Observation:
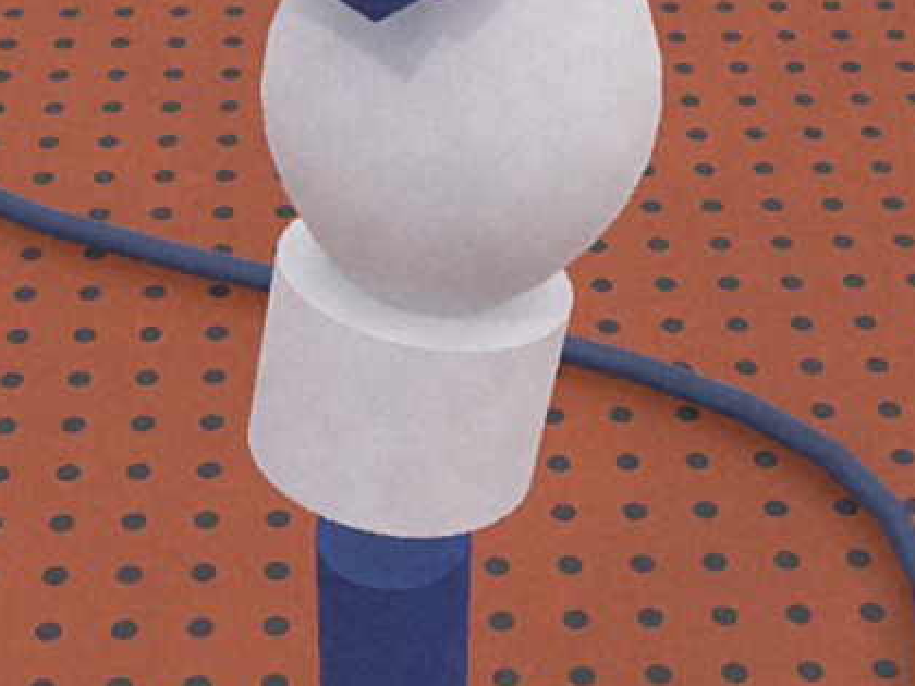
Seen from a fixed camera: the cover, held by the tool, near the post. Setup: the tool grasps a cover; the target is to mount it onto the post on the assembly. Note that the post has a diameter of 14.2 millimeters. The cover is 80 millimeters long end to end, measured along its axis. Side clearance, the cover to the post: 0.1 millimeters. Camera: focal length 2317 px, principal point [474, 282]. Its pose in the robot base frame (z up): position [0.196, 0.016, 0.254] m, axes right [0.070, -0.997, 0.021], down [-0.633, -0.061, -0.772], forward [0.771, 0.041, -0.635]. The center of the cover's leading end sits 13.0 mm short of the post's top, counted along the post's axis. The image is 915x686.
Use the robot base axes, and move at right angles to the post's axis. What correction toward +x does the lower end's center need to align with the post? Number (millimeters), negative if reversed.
3
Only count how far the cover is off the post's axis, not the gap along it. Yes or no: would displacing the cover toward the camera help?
No
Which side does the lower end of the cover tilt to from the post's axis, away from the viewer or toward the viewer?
Toward
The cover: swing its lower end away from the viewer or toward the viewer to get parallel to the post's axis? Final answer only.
Away
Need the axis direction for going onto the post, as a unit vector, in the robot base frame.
[0.00, 0.00, -1.00]
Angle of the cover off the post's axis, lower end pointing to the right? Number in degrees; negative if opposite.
-9
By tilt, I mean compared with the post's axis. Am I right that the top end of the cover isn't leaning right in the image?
No
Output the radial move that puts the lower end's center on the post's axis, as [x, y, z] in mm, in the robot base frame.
[3.3, 0.1, 0.0]
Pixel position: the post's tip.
[393, 531]
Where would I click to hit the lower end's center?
[390, 453]
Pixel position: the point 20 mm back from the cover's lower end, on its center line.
[429, 251]
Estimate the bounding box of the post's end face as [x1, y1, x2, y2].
[314, 476, 471, 589]
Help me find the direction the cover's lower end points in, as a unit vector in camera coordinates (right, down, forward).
[-0.18, 0.86, 0.48]
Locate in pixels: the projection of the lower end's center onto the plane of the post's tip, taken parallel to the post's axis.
[390, 558]
